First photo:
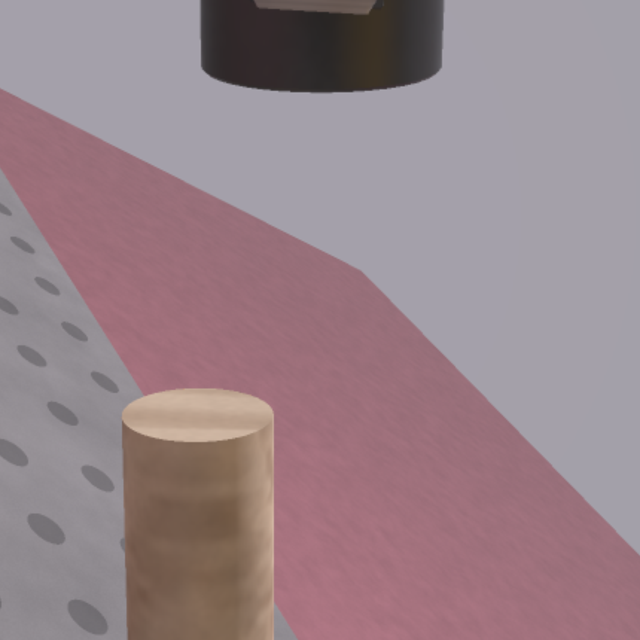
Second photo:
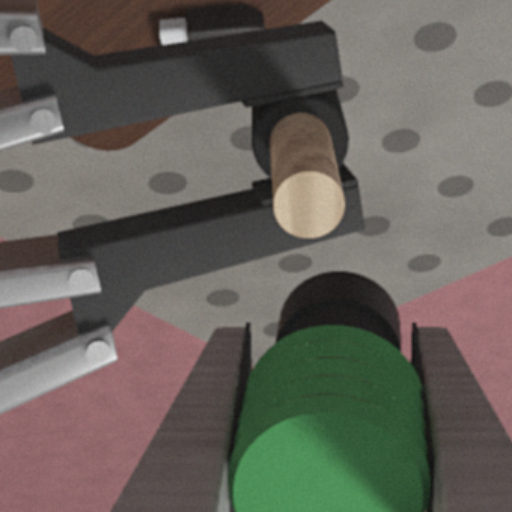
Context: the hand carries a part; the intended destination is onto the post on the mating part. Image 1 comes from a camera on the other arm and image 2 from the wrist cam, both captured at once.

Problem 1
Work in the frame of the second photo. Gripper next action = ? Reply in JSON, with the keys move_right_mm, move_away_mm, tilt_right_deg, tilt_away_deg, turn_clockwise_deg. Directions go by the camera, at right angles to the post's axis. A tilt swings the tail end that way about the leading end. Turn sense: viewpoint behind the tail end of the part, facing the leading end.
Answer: {"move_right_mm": -1.9, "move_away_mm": -9.3, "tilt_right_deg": 6, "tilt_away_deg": 0, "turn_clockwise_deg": 0}
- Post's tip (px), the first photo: (197, 413)
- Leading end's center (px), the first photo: (320, 68)
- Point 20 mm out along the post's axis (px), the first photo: (194, 154)
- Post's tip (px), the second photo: (309, 205)
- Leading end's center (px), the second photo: (339, 325)
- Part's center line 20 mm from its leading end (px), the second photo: (334, 396)
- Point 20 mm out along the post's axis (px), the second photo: (315, 252)
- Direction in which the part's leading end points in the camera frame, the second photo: [0.04, -0.31, 0.95]
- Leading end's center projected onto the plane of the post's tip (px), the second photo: (328, 255)
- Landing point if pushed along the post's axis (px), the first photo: (317, 404)

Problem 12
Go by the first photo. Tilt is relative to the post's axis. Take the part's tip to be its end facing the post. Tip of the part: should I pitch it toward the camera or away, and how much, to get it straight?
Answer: Toward, 6°
